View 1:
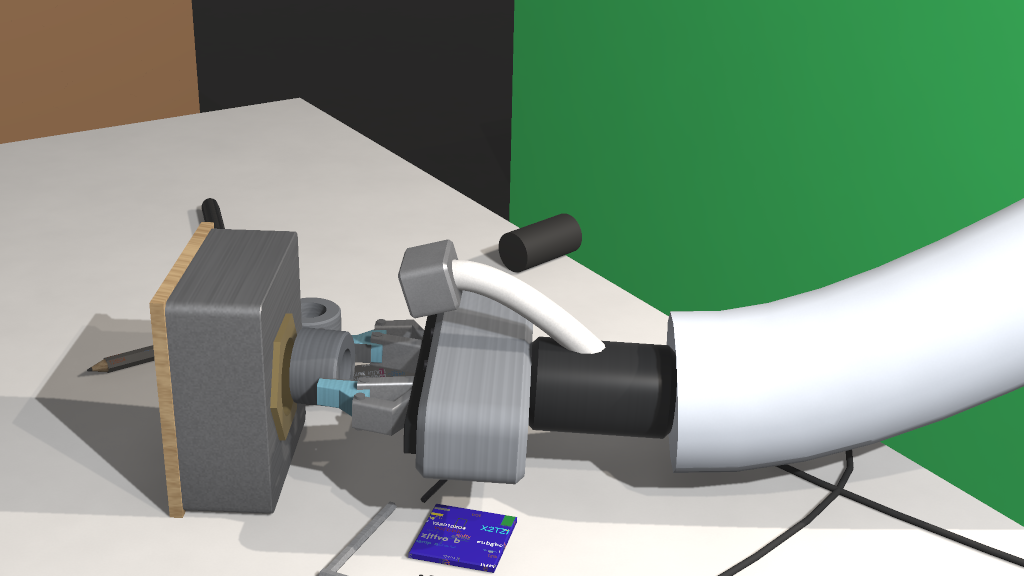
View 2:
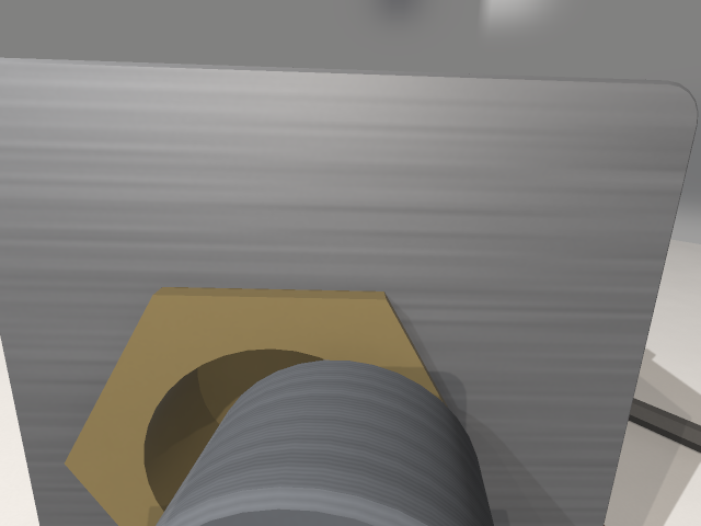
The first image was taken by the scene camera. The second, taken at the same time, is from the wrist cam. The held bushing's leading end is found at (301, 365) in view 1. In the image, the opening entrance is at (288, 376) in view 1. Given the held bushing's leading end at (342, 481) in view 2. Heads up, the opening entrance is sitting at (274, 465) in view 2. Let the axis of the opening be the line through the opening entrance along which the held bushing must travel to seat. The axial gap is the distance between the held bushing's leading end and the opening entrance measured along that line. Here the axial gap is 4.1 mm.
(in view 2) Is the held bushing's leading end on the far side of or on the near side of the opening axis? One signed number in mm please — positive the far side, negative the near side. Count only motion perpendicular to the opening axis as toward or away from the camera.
-1.9
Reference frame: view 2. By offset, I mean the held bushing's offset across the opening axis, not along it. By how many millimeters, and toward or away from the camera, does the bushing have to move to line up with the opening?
1.9 mm away from the camera.
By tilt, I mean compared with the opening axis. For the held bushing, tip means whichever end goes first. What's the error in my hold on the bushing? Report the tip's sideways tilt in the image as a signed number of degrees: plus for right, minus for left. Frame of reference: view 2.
7°
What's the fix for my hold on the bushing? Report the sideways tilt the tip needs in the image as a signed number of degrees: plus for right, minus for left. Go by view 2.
-7°
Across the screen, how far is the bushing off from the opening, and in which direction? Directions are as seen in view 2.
9.8 mm to the right
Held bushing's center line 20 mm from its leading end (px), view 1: (341, 369)
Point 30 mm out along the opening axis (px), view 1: (352, 379)
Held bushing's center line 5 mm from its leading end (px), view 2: (337, 511)
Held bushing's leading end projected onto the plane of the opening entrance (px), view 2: (342, 460)
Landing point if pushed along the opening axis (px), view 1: (292, 364)
